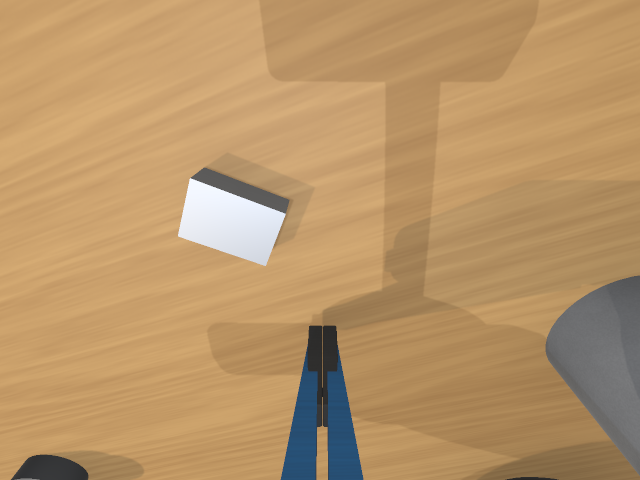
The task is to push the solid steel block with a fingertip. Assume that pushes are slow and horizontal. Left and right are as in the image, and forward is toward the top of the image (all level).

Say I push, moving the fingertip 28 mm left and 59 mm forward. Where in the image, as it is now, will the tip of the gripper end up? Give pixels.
(253, 228)

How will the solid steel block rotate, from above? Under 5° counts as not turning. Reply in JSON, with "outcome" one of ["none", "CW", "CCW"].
{"outcome": "CCW"}

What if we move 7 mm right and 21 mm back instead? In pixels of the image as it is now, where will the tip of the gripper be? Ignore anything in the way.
(335, 364)
